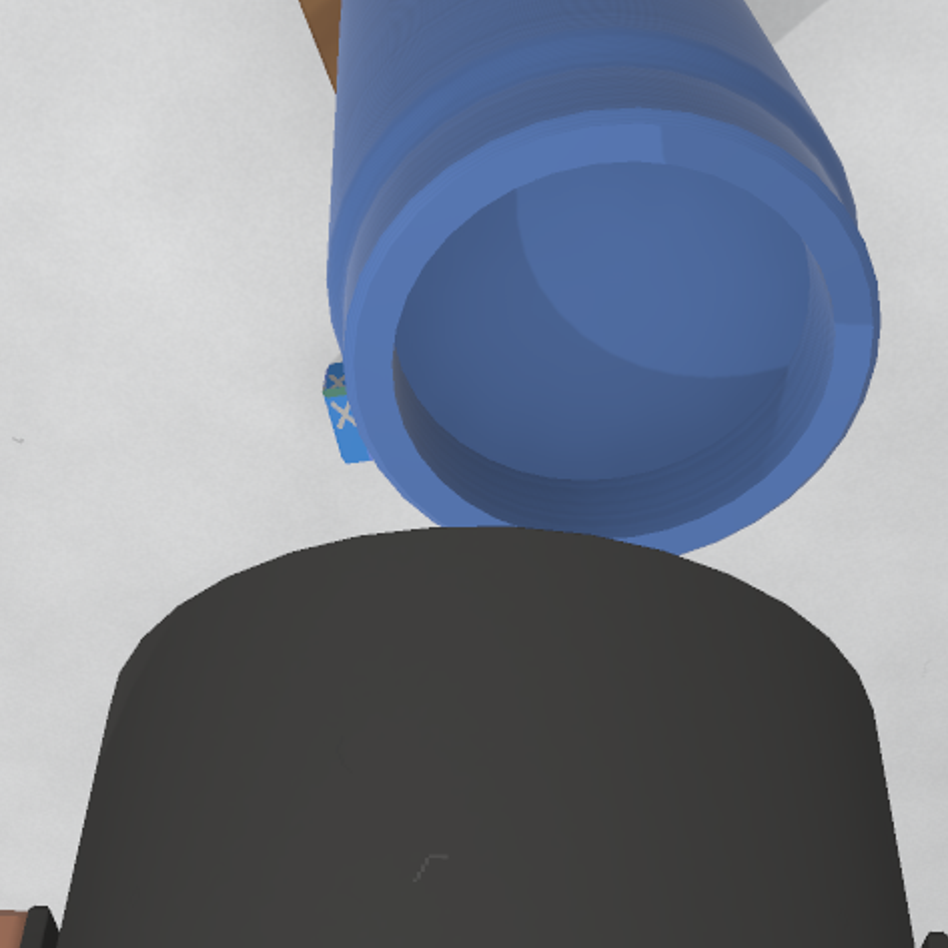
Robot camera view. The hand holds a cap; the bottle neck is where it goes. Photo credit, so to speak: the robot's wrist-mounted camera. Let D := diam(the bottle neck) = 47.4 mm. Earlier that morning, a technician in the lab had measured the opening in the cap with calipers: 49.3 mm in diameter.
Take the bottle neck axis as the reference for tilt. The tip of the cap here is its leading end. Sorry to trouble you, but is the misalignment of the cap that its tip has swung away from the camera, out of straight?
No

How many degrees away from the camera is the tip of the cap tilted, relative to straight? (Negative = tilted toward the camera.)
-12.9°

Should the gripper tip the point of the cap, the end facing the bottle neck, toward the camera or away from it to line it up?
Away from it

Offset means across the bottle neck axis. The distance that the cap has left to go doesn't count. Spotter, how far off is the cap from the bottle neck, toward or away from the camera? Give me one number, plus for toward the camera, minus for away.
-7.4 mm

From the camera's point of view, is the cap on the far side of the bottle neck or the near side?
The far side

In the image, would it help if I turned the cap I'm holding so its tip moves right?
No

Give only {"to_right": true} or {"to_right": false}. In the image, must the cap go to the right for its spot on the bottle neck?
{"to_right": true}
